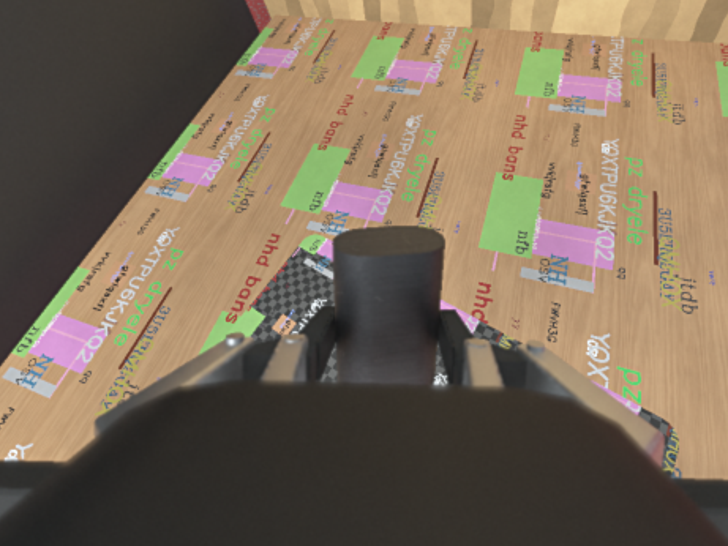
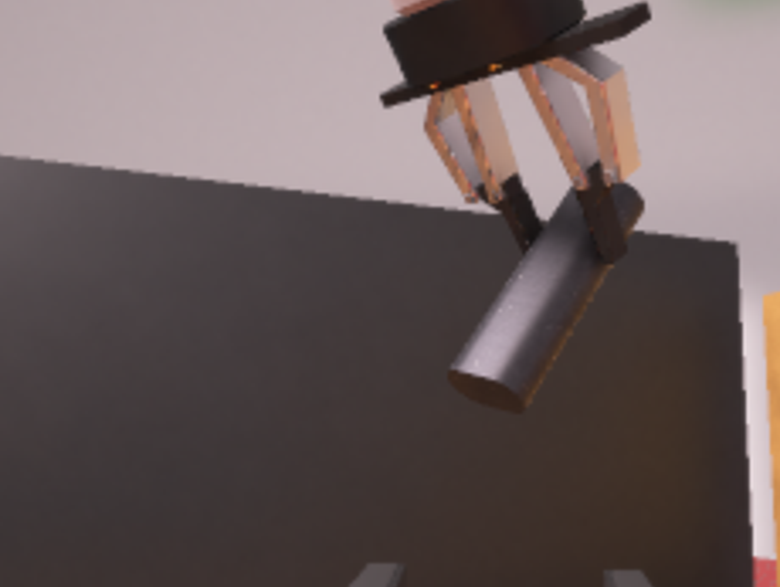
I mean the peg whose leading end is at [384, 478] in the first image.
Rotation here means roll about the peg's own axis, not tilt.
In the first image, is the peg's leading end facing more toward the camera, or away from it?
Away
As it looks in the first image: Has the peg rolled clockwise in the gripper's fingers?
No
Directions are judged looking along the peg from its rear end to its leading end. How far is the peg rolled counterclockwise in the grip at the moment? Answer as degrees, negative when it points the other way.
+13.9
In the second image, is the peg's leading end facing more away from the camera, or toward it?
Toward
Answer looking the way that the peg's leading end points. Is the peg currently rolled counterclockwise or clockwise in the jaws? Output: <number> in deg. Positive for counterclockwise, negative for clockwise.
+13.9
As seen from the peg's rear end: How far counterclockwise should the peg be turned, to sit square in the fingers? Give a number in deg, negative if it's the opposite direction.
-13.9
